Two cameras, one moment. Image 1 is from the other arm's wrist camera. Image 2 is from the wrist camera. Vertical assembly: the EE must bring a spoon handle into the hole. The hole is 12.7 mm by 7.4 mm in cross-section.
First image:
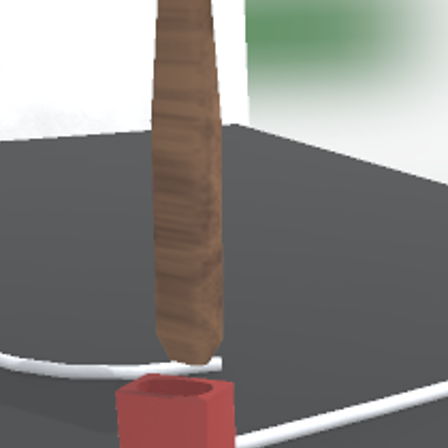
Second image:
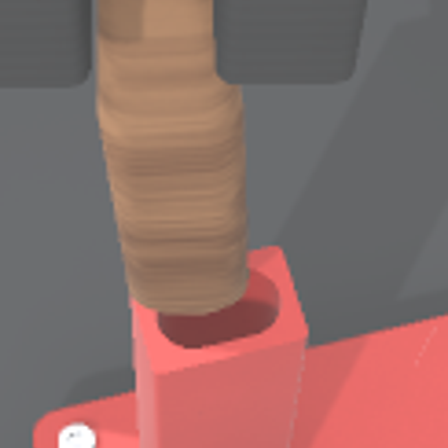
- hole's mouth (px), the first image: (174, 387)
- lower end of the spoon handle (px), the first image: (189, 360)
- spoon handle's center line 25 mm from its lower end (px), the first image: (187, 200)
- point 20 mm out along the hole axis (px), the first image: (166, 262)
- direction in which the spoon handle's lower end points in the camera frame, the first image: [0.00, 0.95, 0.32]
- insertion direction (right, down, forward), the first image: [0.04, 0.95, 0.30]
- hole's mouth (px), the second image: (218, 308)
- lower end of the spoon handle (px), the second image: (189, 295)
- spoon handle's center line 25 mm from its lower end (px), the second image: (177, 177)
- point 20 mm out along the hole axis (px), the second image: (222, 218)
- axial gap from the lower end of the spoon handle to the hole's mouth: 4.7 mm
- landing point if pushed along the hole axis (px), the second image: (189, 315)
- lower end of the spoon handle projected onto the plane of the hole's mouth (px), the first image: (191, 388)
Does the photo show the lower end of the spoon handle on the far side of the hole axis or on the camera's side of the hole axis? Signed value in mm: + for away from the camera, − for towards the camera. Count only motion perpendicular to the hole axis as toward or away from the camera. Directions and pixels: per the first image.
-1.5
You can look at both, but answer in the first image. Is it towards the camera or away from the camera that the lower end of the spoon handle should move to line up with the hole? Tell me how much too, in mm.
1.5 mm away
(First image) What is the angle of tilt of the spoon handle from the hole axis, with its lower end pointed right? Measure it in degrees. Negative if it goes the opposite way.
-2.3
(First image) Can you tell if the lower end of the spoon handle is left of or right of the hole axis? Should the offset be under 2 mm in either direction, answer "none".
right
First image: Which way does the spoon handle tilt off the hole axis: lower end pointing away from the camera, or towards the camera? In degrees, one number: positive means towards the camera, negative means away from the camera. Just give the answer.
-1.5
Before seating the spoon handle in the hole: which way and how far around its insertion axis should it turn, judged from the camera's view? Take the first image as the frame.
counterclockwise 12.7°
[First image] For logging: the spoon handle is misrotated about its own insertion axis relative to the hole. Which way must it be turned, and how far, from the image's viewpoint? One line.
counterclockwise 12.7 degrees
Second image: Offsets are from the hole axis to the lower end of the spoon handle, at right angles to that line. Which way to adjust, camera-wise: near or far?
Far.
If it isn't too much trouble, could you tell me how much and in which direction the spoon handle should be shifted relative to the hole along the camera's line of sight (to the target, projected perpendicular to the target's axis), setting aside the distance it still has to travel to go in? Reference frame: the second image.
0.9 mm away from the camera
